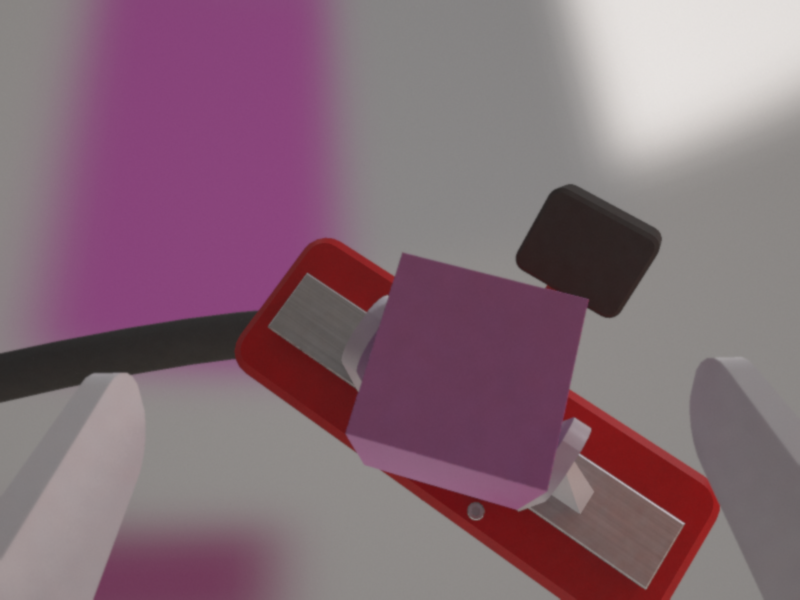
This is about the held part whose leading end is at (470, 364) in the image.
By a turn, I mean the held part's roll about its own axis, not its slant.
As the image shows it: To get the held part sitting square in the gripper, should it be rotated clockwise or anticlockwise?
Clockwise
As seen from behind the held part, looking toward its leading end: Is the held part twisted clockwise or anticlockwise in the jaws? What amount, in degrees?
Clockwise, 19°
